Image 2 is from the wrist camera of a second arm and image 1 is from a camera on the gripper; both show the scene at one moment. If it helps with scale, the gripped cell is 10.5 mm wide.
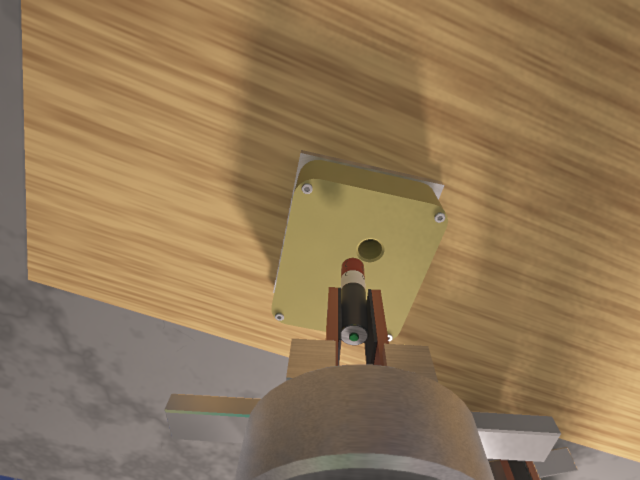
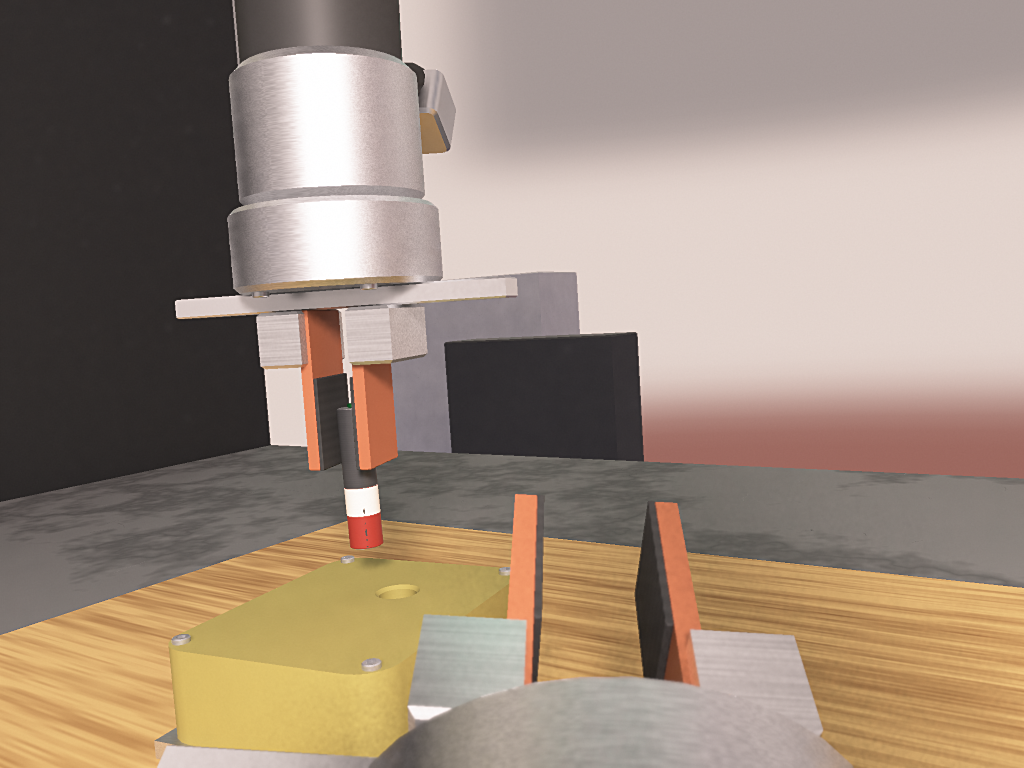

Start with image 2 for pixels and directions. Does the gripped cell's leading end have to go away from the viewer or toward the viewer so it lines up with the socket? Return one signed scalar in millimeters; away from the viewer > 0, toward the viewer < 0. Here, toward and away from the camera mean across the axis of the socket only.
-4
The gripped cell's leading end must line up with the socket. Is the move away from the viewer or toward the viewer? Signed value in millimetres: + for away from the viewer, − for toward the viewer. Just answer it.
-4
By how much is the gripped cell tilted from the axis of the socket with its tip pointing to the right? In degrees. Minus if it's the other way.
1
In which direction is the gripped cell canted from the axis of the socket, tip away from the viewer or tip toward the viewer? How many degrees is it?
Toward, 1°
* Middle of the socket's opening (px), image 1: (370, 250)
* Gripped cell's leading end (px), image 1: (352, 266)
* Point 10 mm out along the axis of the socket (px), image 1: (371, 261)
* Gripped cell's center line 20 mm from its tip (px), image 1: (353, 293)
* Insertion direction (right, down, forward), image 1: [0.04, -0.51, 0.86]
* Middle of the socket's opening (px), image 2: (397, 591)
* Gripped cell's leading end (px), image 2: (366, 545)
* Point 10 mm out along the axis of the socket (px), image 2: (395, 560)
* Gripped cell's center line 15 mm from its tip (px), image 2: (362, 498)
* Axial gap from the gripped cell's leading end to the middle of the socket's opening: 15 mm
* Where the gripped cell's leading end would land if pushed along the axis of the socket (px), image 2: (370, 591)
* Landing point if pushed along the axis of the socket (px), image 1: (351, 249)
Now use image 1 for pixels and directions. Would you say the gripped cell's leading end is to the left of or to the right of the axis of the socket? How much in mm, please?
Left, 9 mm
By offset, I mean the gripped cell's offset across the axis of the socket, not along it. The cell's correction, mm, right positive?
9 mm
